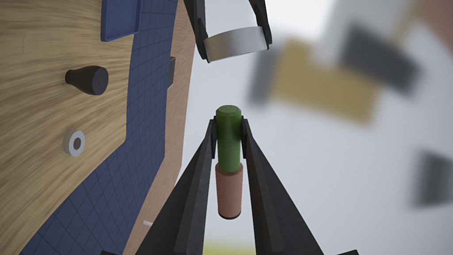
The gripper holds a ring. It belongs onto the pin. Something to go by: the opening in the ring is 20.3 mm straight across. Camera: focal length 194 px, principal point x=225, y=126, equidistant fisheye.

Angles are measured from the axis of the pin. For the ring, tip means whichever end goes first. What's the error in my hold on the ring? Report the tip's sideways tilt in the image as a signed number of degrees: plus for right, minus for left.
13°
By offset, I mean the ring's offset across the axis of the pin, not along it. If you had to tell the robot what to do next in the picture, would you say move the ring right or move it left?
I'd say move it left.
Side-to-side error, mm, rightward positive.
7.1 mm
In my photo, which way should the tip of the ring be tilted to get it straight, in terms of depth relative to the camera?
Away from the camera
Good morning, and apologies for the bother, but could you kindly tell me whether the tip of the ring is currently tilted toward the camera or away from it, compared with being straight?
Toward
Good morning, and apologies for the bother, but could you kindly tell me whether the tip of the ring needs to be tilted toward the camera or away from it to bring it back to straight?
Away
